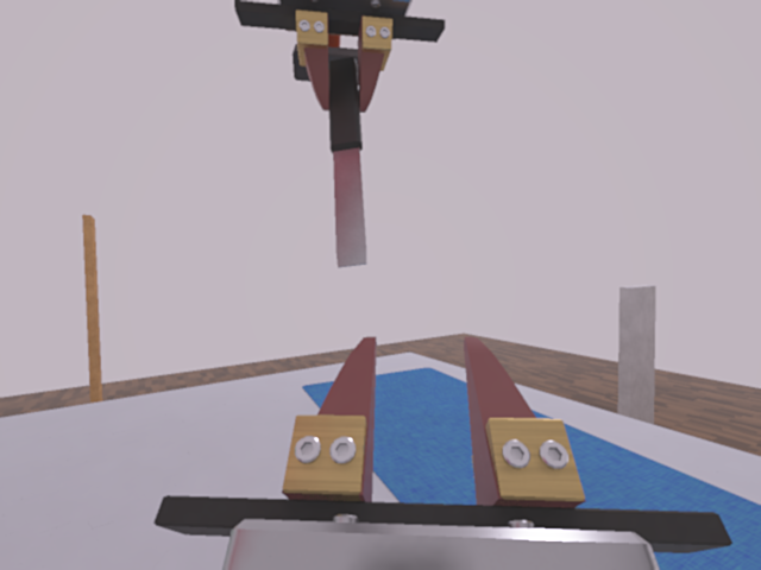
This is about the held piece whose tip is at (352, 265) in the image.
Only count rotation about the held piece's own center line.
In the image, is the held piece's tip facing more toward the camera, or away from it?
toward

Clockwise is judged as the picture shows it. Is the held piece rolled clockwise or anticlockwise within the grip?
anticlockwise

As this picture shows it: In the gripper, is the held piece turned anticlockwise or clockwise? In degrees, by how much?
16 deg anticlockwise
